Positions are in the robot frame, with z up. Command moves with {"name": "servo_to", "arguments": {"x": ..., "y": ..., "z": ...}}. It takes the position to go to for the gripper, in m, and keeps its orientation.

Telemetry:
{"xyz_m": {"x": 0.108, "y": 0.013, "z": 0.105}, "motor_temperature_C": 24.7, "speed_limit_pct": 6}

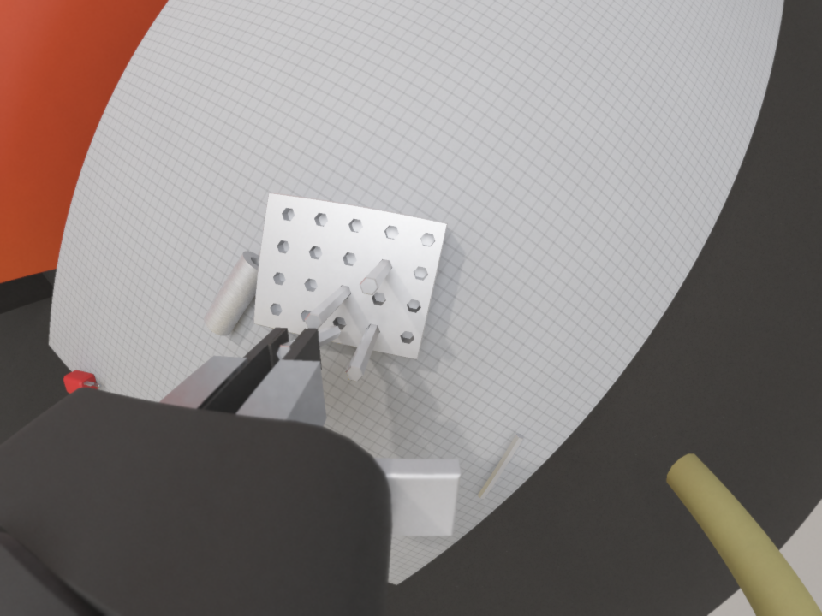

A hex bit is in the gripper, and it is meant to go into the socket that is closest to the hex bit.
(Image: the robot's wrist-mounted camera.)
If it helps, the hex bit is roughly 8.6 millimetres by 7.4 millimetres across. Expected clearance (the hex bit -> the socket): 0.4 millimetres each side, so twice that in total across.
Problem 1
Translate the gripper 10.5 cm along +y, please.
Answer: {"name": "servo_to", "arguments": {"x": 0.108, "y": 0.118, "z": 0.105}}
